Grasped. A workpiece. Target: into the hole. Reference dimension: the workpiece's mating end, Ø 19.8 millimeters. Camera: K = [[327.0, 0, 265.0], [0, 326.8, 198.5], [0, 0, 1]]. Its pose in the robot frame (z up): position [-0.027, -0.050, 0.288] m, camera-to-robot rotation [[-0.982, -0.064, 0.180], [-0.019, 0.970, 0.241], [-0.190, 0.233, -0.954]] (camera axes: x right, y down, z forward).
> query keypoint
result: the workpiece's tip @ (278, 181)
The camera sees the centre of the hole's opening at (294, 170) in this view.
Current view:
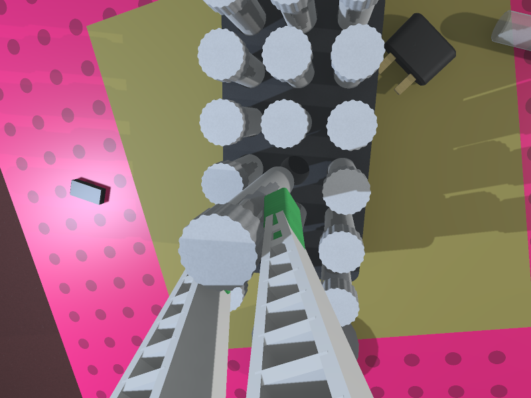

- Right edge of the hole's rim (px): (309, 171)
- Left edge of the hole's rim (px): (279, 170)
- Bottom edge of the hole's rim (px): (294, 185)
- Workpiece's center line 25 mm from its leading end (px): (271, 190)
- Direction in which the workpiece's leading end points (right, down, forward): [0.20, -0.24, 0.95]
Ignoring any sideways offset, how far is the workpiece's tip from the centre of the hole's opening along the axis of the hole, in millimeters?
Can't tell exactly when looking along the axis: probably 17 to 42 mm. A side view would help.
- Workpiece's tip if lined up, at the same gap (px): (288, 178)
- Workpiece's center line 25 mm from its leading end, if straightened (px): (271, 189)
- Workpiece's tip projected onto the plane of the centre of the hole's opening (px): (285, 173)
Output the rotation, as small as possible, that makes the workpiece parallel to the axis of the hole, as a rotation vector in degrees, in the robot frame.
[0, 0, 0]
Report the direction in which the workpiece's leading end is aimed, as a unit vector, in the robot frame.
[-0.01, 0.00, -1.00]
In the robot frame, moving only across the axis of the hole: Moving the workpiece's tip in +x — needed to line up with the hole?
No
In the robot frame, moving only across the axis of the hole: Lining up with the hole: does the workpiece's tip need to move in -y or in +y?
-y
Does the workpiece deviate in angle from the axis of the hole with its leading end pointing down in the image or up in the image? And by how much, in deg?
0°
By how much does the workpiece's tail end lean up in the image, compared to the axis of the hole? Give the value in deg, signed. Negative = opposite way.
0
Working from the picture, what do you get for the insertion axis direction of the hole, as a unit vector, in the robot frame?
[0.00, 0.00, -1.00]
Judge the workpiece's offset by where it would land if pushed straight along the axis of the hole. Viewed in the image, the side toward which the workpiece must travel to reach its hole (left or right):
Right
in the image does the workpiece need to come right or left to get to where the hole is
right
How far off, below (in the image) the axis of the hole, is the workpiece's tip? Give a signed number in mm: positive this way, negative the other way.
2.0
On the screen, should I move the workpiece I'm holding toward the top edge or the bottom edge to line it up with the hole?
top
